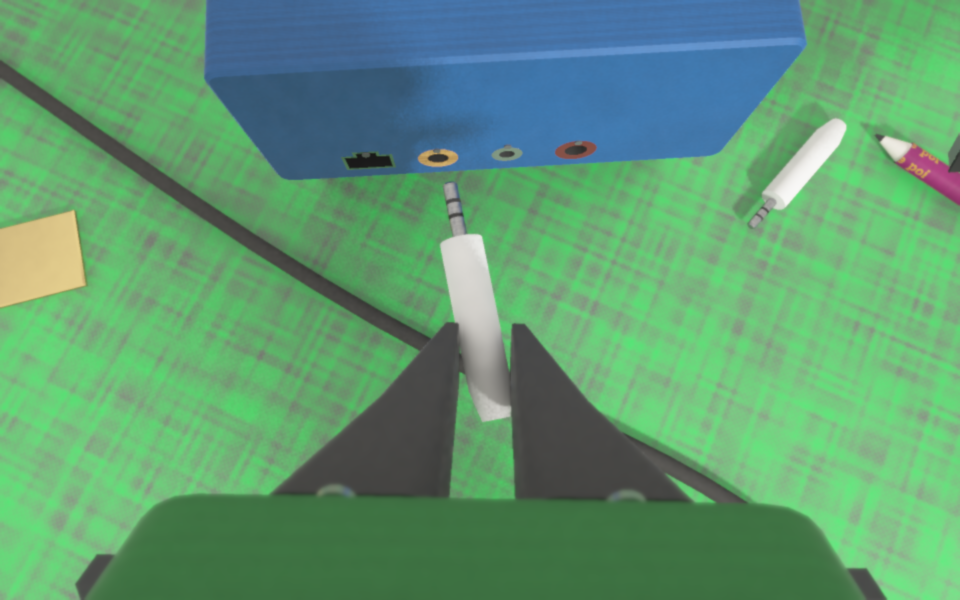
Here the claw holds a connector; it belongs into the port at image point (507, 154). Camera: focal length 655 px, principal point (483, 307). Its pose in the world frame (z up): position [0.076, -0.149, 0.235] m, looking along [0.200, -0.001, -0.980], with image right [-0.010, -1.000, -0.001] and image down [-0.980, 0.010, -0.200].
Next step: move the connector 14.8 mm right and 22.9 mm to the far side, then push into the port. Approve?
Not yet. Tilt the connector's tail end 7.7° left and 2.8° to the near side, pivoting on its tip. Then make that move, and guide it straight in.
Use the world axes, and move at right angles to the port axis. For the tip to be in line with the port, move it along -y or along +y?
-y
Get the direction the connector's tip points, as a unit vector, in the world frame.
[0.98, 0.19, 0.05]
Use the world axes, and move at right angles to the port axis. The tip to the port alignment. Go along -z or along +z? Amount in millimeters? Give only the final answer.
-z, 22.6 mm
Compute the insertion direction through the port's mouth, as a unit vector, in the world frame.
[1.00, 0.05, 0.00]
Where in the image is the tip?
(449, 183)
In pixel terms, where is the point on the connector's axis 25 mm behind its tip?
(470, 287)
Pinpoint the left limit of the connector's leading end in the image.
(444, 184)
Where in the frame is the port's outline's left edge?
(499, 154)
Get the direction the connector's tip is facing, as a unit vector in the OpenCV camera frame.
[-0.20, -0.97, 0.15]
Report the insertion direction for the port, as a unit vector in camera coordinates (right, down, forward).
[-0.06, -0.98, 0.20]
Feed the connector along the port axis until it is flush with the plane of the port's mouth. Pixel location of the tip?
(445, 116)
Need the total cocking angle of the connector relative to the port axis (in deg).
8.2°
